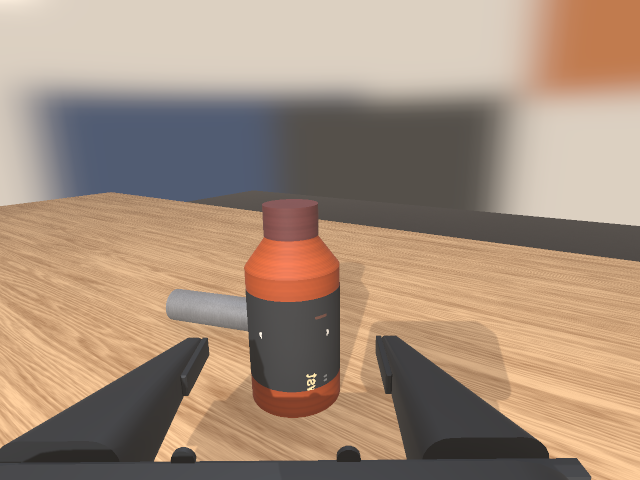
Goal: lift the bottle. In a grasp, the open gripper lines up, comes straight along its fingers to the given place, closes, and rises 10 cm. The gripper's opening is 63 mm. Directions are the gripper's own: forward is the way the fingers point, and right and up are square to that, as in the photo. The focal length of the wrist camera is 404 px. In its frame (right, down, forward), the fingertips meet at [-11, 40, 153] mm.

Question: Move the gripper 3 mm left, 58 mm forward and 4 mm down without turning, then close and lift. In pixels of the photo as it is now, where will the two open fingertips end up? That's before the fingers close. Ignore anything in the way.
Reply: [234, 295] and [355, 294]

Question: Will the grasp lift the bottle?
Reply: Yes.

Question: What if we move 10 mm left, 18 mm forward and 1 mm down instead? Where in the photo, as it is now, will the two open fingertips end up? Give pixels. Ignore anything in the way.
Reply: [196, 327] and [345, 326]

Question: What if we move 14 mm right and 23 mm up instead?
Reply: [240, 288] and [414, 286]

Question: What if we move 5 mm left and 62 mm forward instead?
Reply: [230, 286] and [350, 284]

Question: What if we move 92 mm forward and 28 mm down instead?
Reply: [253, 310] and [355, 309]

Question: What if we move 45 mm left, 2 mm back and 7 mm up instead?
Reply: [84, 332] and [254, 330]

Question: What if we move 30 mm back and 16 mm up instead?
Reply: [177, 348] and [389, 346]

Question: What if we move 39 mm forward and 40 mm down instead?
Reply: [237, 377] and [363, 376]
